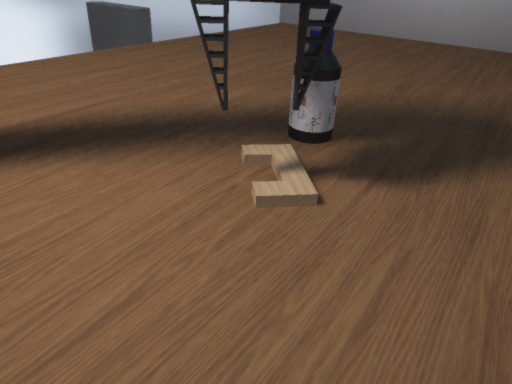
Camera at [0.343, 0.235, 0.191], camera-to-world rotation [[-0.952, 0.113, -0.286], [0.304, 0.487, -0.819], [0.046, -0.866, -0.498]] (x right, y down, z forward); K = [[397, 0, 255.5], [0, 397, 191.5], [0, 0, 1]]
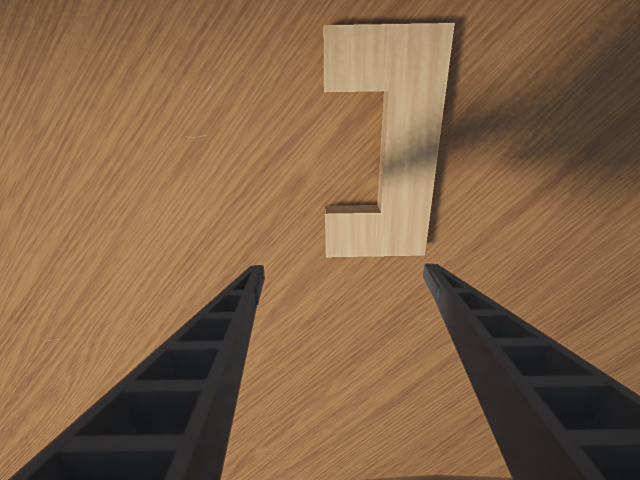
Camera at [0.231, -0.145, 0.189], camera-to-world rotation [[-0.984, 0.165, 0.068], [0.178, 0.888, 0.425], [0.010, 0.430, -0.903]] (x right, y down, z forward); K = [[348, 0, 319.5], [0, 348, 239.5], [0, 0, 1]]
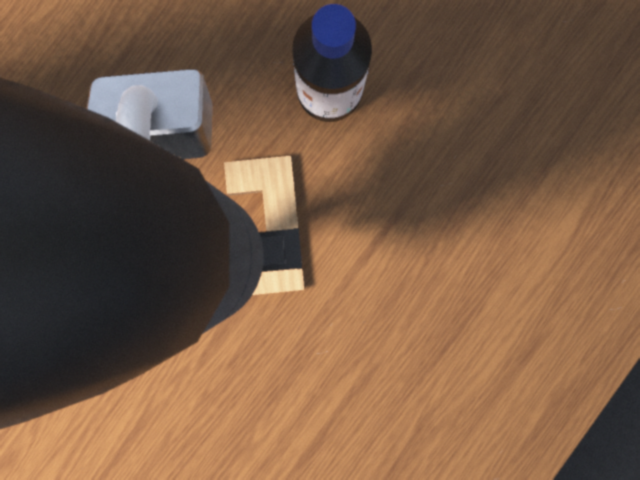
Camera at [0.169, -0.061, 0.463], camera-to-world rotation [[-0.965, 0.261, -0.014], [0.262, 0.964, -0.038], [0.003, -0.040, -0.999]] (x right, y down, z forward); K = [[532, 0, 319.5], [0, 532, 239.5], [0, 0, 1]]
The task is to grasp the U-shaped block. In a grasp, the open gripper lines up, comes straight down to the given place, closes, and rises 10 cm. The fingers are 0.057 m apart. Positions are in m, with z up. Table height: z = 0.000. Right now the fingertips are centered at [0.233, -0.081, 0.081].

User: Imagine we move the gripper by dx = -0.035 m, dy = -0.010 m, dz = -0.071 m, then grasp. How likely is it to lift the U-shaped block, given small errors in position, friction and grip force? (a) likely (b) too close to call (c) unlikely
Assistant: b
